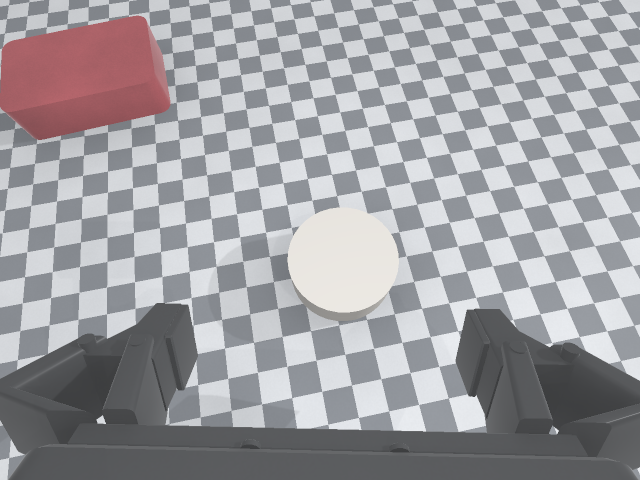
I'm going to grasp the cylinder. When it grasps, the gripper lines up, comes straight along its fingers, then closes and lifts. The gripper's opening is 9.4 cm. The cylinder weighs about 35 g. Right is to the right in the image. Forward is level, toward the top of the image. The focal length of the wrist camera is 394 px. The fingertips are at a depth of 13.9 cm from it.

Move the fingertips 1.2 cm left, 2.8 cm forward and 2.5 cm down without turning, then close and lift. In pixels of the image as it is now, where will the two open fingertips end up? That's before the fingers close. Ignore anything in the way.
(192, 275) and (406, 279)

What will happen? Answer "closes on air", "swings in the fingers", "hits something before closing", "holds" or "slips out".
slips out

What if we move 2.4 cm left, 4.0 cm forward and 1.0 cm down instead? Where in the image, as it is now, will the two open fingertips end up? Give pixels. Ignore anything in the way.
(154, 238) and (380, 241)

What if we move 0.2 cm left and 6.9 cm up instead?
(71, 273) and (565, 281)

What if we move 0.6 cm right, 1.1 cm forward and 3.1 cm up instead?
(187, 274) and (511, 280)

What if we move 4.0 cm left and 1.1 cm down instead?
(99, 335) and (344, 340)

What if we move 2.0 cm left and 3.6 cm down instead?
(173, 343) and (387, 347)

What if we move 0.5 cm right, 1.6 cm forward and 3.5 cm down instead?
(232, 306) and (441, 310)

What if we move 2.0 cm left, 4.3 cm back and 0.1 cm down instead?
(114, 467) and (412, 475)
